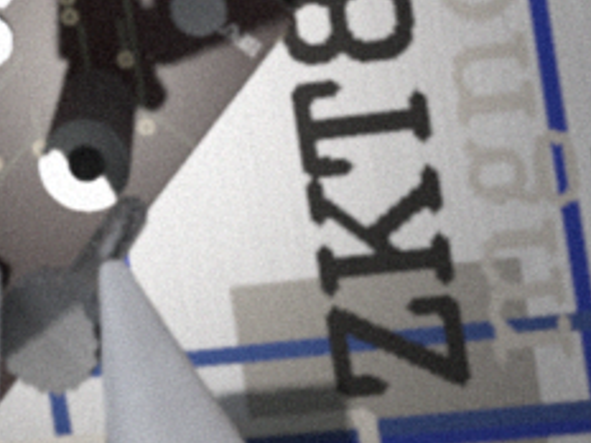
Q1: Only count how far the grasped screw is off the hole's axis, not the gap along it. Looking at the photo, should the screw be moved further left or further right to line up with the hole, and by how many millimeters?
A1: Further left, 5.6 mm
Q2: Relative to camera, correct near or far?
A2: Near
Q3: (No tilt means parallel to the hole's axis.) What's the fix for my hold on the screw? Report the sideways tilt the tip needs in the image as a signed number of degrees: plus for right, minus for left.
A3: -14.8°
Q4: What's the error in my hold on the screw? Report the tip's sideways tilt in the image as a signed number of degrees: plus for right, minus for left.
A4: 14.8°
